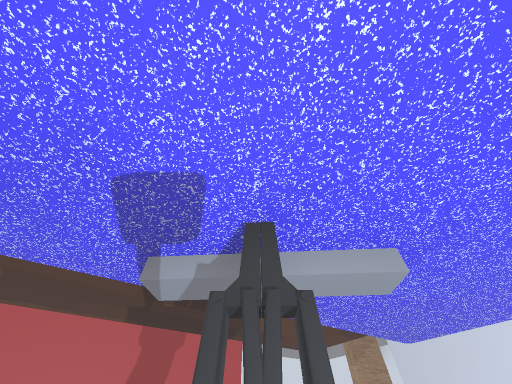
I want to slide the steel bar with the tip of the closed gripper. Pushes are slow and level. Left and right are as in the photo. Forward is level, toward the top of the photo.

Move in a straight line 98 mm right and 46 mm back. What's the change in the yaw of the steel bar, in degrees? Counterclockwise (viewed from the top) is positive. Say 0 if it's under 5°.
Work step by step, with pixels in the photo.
The push goes from (260, 230) to (382, 266).
In the photo, it goes mostly right.
The center of mass is at (270, 275). Projected to the push's height, it's at (270, 269).
The push's line passes above the center of mass.
Pushing right, above the center of mass, turns it clockwise.
Answer: -12

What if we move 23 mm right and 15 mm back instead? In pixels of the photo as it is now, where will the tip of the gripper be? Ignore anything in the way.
(292, 243)

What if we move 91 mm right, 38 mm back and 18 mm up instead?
(389, 283)

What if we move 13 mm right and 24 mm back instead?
(278, 251)

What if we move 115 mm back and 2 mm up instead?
(258, 303)
